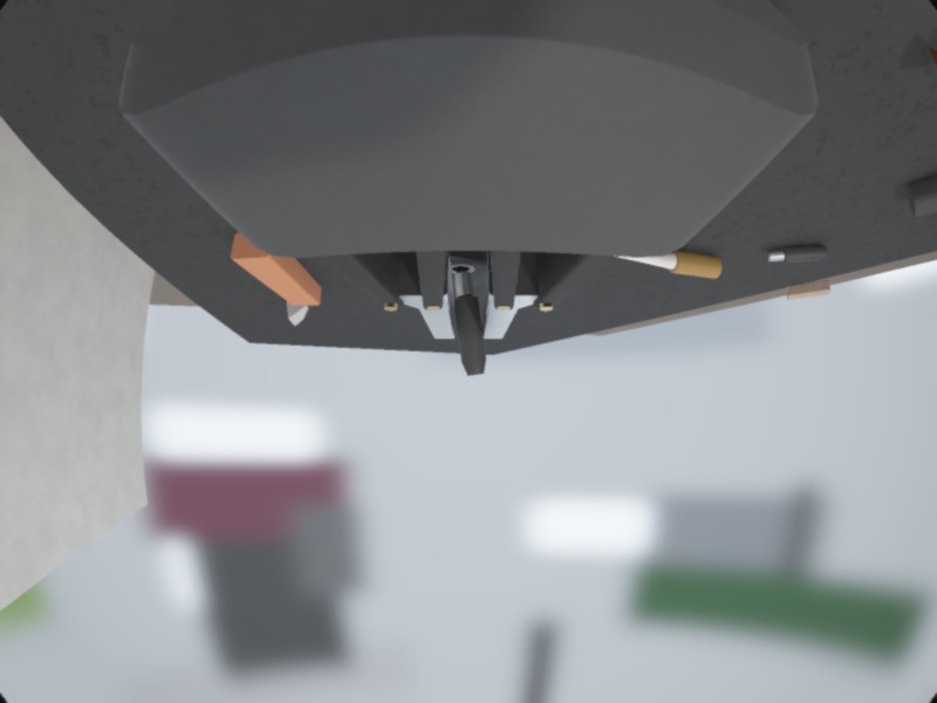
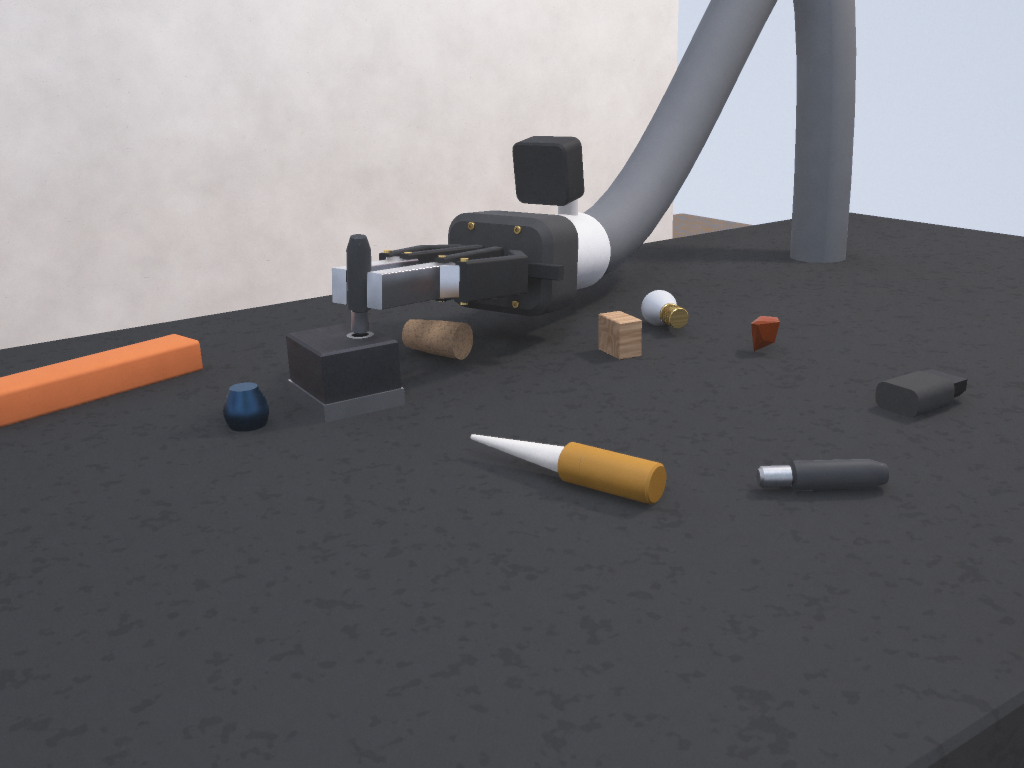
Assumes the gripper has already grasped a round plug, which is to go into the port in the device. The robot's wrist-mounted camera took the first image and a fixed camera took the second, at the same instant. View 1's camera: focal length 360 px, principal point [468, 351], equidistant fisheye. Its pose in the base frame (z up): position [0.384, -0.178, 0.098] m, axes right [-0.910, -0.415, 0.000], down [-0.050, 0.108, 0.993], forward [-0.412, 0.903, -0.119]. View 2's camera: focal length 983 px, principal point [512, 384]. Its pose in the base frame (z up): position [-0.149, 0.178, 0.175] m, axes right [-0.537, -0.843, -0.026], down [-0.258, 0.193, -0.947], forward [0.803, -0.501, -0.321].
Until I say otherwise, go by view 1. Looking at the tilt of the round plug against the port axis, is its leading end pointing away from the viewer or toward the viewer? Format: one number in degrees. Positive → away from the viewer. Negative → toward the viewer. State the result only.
-4
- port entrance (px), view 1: [460, 269]
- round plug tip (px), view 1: [462, 272]
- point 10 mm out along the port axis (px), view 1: [460, 287]
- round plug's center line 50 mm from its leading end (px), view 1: [475, 370]
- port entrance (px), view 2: [360, 334]
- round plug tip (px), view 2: [360, 332]
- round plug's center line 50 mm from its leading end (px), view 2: [358, 240]
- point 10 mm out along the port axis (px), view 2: [358, 316]
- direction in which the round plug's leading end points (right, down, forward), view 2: [-0.05, 0.90, 0.44]
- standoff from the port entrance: 1.6 mm
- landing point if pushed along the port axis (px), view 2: [360, 335]
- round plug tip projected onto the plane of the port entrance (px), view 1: [462, 269]
